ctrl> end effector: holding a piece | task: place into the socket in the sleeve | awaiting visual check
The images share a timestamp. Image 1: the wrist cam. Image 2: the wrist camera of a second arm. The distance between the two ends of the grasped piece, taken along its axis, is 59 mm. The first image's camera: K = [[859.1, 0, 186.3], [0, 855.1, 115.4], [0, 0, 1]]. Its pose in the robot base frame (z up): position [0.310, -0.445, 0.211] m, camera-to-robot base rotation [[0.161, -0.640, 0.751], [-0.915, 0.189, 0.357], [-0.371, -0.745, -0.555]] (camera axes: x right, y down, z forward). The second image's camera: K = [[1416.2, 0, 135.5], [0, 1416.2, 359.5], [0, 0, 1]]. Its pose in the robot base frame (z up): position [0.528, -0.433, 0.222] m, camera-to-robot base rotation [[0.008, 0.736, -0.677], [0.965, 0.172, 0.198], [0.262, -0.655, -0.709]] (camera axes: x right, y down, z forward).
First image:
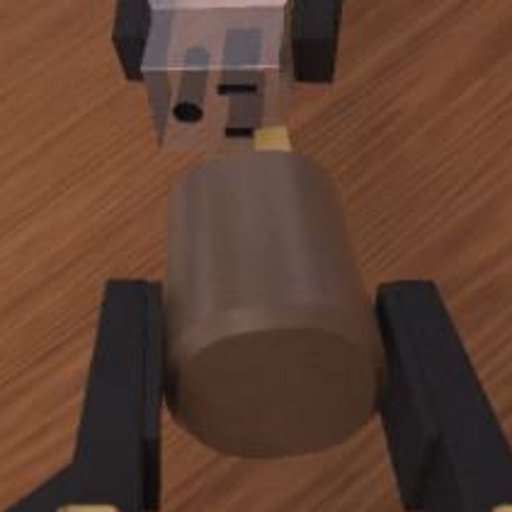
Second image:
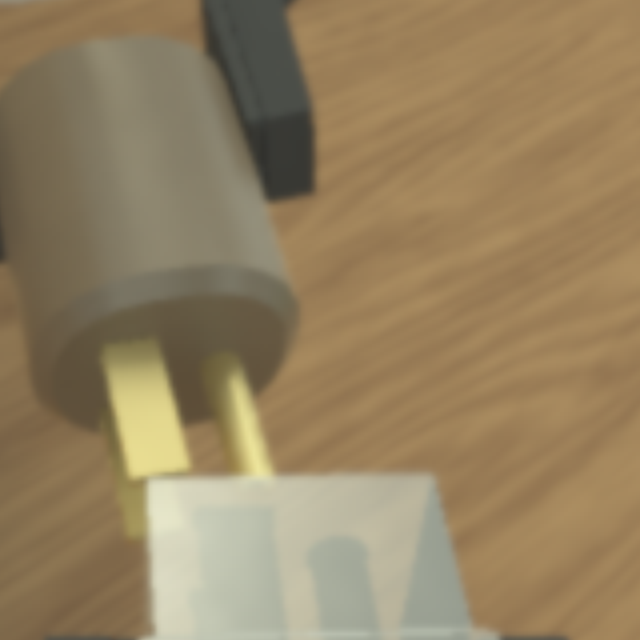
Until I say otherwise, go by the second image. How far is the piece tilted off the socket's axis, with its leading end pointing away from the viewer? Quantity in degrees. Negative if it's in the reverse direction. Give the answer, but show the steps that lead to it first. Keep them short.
Leading end at [204, 502]
50 mm back along its center line: [117, 168]
If it were straight, that would be at [179, 226]
The difference has a component of 73.5 px toward the viewer
At about 6.2 px/mm, that's 73.5 / 6.2 = 11.9 mm
Its back end leans asin(11.9 / 50) = 14° that way, so its leading end points away from the viewer
Answer: 14
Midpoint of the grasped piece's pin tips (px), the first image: [246, 159]
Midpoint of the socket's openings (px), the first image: [215, 112]
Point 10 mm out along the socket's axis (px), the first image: [210, 148]
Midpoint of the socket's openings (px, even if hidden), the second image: [280, 557]
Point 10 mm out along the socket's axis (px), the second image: [269, 485]
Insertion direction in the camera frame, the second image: [0.03, 0.67, -0.74]
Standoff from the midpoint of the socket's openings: 10.4 mm
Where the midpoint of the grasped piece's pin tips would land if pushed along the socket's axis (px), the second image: [211, 576]
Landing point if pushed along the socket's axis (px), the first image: [250, 122]
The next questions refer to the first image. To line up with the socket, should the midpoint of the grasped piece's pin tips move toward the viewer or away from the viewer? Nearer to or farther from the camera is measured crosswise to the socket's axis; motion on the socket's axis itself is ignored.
Toward
